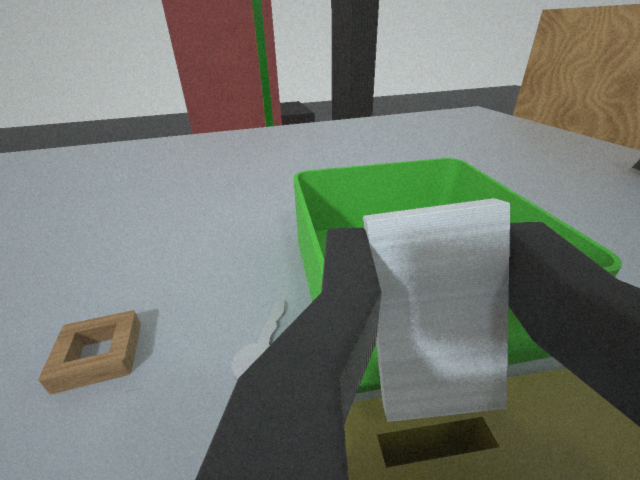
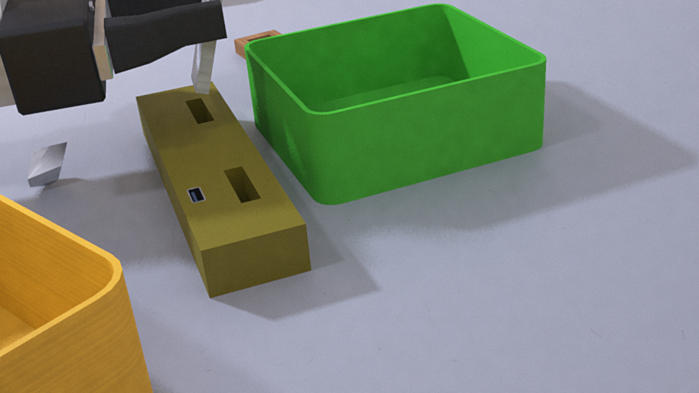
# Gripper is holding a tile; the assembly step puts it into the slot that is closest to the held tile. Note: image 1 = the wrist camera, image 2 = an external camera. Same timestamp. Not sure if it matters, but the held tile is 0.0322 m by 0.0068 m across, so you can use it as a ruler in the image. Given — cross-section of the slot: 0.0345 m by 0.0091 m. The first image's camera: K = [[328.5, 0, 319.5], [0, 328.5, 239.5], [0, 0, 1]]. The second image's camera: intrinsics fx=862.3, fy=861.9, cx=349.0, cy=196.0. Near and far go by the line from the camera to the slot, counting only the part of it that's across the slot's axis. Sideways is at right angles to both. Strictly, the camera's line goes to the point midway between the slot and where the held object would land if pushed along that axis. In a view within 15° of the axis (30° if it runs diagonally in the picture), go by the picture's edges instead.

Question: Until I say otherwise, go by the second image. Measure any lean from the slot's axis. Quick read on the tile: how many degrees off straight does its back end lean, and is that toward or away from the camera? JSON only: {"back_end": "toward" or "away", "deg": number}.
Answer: {"back_end": "away", "deg": 7}

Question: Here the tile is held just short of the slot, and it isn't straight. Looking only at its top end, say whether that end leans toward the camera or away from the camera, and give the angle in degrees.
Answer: Away from the camera, 7°

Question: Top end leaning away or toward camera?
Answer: away

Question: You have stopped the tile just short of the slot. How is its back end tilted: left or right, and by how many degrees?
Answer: Right, 17°

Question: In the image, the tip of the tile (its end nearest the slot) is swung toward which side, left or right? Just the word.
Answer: left

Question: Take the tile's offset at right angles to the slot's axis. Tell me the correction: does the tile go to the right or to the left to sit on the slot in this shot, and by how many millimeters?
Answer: To the left, 2.3 millimeters

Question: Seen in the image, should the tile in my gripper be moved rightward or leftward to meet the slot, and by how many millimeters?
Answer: Leftward, 2.3 mm

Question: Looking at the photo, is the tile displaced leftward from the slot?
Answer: No
